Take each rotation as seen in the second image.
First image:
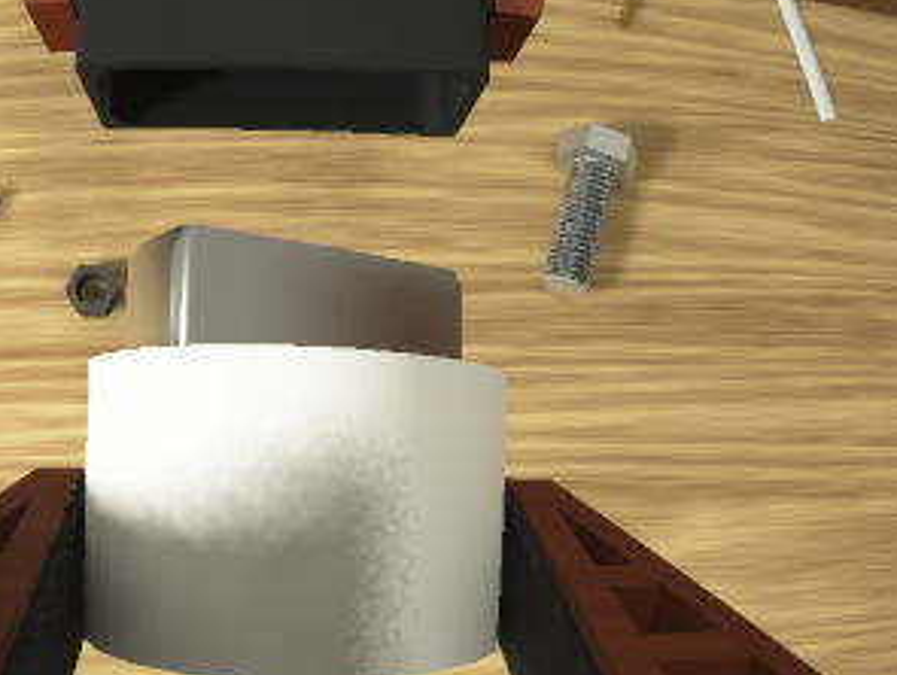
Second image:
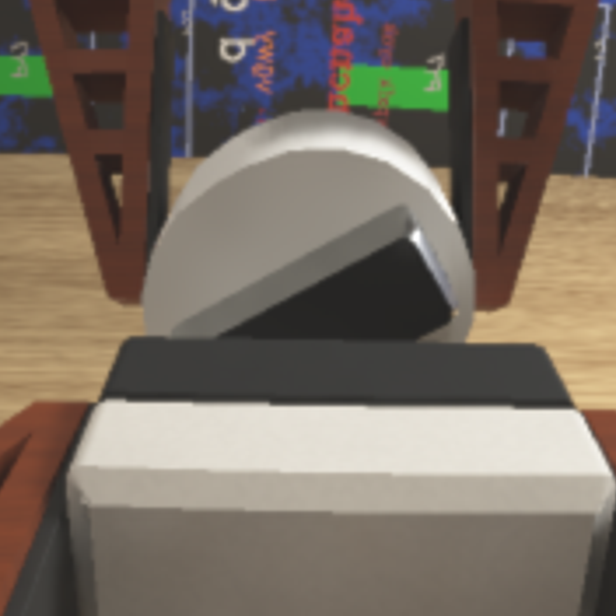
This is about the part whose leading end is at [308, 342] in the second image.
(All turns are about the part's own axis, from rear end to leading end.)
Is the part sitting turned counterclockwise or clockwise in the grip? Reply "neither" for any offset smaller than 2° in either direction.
Counterclockwise

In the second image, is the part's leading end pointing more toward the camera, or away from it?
Toward

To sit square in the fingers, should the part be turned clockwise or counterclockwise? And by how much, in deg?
30.8° clockwise
